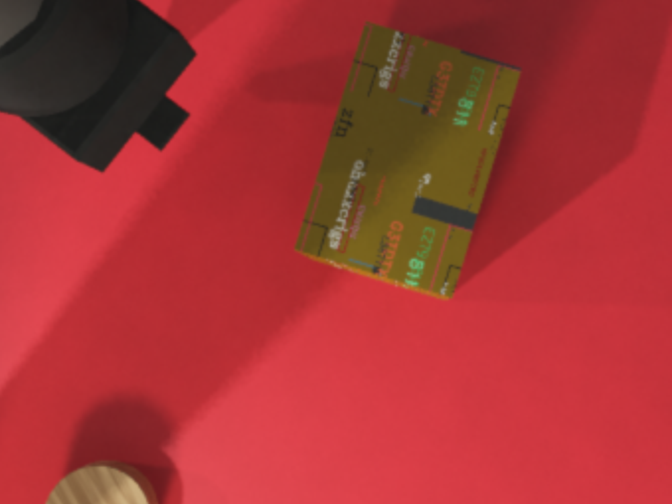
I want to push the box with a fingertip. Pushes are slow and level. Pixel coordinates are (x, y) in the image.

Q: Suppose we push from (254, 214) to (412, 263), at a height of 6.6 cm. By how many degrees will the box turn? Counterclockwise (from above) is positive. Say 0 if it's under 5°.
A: 47

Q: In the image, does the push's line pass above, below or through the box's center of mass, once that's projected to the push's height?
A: Below it

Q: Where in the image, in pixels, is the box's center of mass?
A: (407, 171)
